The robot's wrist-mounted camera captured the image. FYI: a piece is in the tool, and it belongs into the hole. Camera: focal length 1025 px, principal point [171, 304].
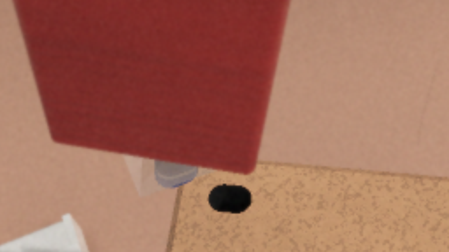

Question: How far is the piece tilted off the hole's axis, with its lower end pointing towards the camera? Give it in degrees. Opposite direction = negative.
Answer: -6

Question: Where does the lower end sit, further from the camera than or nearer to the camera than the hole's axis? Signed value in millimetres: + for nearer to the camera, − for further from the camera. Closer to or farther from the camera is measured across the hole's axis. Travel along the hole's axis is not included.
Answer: -4.3

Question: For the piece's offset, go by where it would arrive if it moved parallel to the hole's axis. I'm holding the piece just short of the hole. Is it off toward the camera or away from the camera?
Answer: It's off away from the camera.

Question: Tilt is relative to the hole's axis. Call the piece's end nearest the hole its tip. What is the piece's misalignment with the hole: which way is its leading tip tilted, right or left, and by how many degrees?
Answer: Left, 9 degrees

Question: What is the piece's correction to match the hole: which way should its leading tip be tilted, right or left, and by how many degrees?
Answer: Right, 9 degrees

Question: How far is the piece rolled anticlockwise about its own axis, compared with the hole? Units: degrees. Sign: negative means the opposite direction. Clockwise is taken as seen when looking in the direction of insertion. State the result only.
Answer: 31

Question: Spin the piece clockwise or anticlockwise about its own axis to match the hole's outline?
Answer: Clockwise

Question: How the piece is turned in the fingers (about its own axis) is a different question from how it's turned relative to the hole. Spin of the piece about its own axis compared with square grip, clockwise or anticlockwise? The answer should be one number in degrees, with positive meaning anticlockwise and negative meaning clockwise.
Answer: 31

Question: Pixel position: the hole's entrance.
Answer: [229, 198]

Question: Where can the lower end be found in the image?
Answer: [176, 176]

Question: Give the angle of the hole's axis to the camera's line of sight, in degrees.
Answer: 24

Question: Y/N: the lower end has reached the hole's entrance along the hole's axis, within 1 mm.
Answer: No

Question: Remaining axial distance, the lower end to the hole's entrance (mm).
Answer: 5.5 mm

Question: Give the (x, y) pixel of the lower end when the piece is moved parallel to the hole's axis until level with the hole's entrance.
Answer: [182, 190]
